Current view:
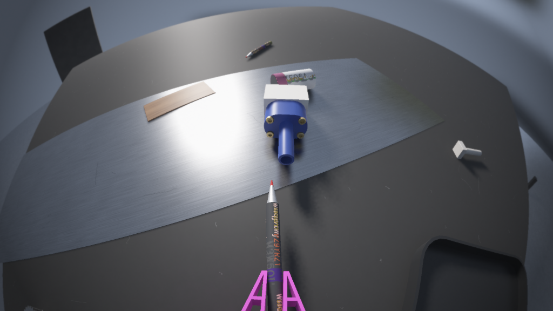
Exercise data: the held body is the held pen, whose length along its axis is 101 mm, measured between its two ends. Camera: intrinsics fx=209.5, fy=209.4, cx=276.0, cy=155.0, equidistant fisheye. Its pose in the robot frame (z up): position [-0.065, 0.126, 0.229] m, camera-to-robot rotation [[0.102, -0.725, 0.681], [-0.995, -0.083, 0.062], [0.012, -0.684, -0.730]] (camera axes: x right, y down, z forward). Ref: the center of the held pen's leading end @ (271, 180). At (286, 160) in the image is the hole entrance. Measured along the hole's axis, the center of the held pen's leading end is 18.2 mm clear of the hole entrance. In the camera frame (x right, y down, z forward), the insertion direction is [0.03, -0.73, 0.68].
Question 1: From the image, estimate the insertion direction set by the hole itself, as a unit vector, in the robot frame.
[1.00, 0.07, 0.00]

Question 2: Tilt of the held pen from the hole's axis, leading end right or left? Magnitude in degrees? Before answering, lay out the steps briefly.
Leading end at (271, 180)
50 mm back along its center line: (273, 253)
If it were straight, that would be at (267, 253)
The difference has a component of 6.2 px right
At about 1.83 px/mm, that's 6.2 / 1.83 = 3.4 mm
Its rear end leans asin(3.4 / 50) = 4° that way, so its leading end points left
Final answer: Left, 4°

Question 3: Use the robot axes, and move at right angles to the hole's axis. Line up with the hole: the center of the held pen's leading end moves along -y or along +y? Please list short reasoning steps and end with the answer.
Move right ≈ 9.7 mm, along [0.07, -1.00, 0.00]
Move farther from the camera ≈ -0.6 mm, along [0.00, 0.00, -1.00]
y: 9.7 × -1.0 + -0.6 × 0.0 = -9.7 mm
Final answer: -y

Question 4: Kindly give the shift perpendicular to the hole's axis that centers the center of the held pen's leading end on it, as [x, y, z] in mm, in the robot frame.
[0.7, -9.7, 0.7]

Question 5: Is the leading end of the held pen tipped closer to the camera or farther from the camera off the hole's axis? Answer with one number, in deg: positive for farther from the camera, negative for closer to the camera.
0

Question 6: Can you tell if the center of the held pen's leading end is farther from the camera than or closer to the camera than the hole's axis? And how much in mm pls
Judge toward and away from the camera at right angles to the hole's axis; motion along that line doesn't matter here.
Farther, 0.6 mm

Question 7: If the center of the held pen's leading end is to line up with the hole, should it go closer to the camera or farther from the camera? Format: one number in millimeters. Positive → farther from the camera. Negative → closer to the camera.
-0.6
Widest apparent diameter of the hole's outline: 12 px
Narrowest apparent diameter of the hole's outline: 8 px
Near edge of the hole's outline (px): (286, 156)
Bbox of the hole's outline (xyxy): [280, 156, 292, 163]
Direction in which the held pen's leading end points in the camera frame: [-0.04, -0.73, 0.68]
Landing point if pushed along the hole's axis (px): (272, 160)
